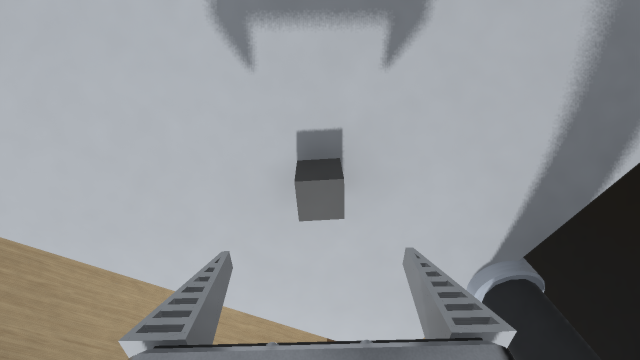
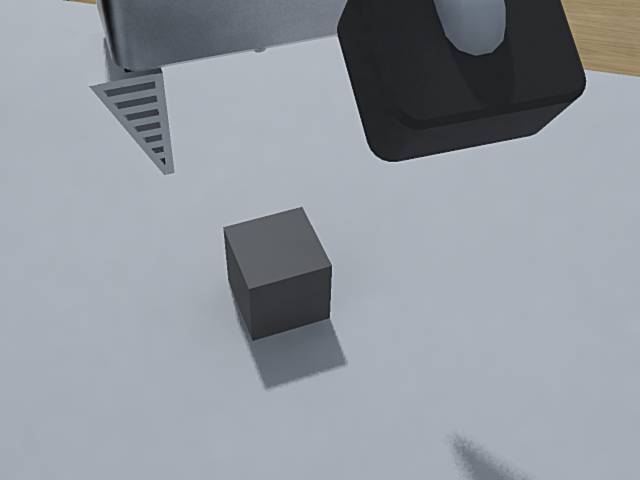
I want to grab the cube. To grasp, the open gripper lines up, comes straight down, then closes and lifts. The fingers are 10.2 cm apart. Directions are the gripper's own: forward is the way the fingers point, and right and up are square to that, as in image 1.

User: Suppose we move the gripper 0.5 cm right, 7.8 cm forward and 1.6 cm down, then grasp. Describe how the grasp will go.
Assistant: The fingers miss it, and close on air.
